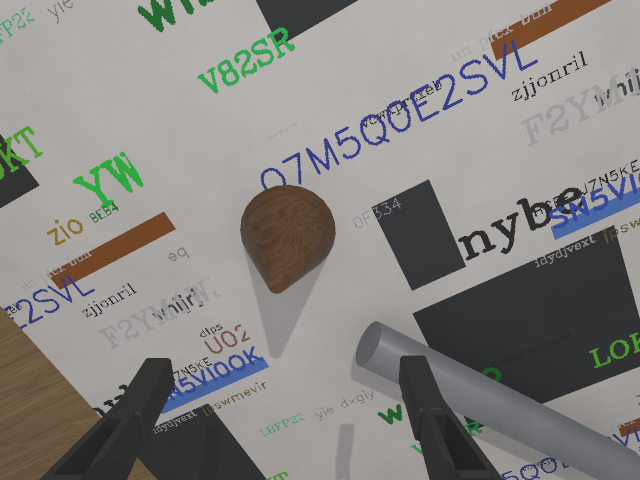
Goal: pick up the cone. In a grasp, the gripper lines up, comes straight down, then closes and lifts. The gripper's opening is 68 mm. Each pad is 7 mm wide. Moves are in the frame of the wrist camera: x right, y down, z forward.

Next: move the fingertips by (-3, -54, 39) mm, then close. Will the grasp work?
No

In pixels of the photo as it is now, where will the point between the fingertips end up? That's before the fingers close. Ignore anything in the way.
(286, 202)

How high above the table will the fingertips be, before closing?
41 mm

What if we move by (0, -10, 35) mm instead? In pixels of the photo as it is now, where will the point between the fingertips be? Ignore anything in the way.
(293, 314)
